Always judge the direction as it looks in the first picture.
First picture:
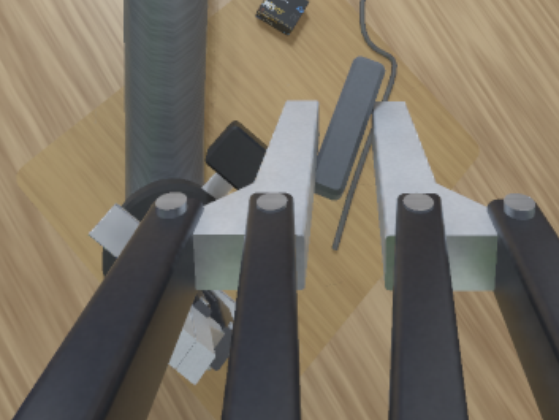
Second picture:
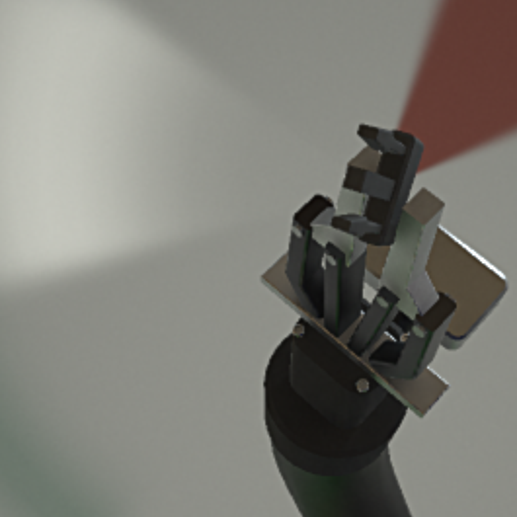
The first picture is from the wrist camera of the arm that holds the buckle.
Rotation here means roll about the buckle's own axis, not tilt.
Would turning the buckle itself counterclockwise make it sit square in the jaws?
yes
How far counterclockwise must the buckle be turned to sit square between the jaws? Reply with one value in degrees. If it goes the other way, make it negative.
20.0
